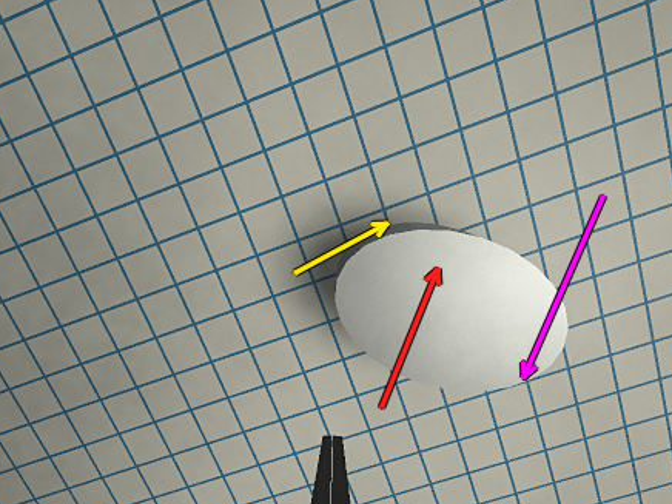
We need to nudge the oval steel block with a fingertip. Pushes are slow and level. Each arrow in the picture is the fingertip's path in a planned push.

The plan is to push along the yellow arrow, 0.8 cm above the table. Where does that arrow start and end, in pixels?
From [295, 272] to [386, 223]

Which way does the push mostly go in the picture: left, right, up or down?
right

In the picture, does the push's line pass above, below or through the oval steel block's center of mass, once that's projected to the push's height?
Above it

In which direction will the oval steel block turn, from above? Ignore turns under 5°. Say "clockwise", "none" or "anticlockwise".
clockwise
